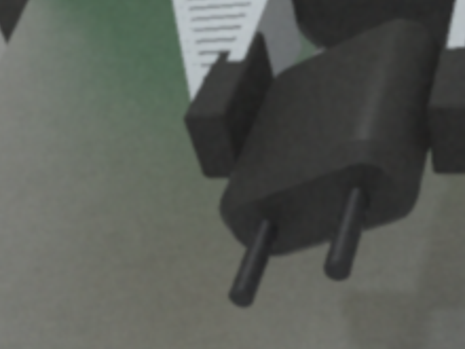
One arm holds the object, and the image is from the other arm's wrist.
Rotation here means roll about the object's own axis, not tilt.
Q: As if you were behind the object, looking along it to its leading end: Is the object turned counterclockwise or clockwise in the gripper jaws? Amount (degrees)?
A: Clockwise, 20°

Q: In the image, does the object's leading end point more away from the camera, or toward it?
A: Toward

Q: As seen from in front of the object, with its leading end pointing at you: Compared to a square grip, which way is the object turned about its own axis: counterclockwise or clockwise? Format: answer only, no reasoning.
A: Counterclockwise
